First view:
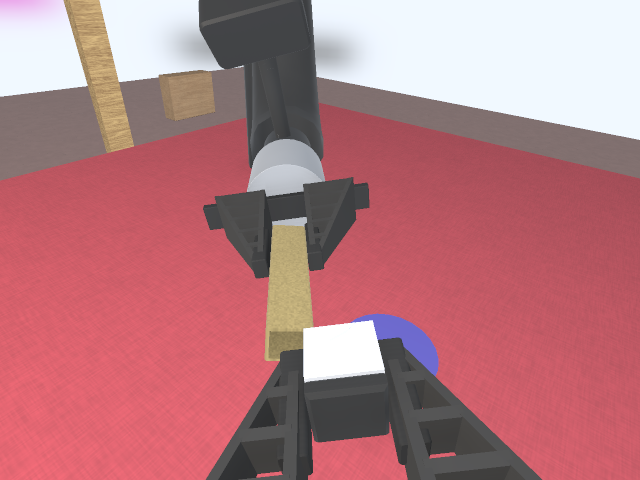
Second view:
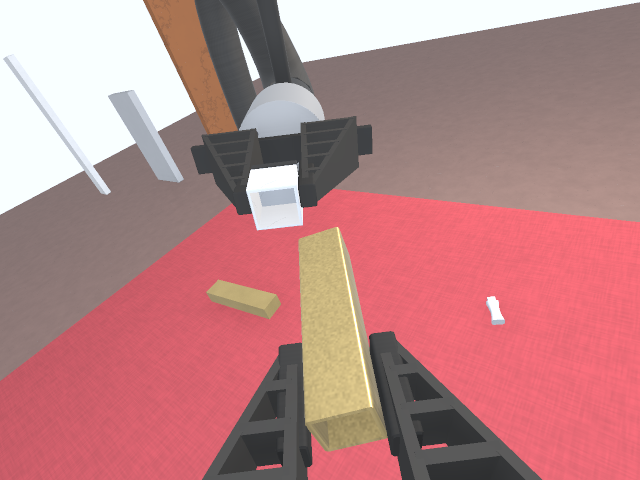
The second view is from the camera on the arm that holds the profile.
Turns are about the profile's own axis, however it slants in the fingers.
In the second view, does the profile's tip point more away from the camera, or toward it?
away
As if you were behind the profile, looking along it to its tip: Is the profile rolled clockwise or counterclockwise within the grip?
counterclockwise
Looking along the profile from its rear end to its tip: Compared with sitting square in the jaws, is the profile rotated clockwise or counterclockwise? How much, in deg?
counterclockwise, 13 degrees
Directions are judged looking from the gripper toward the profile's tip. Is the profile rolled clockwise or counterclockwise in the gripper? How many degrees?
counterclockwise, 13 degrees
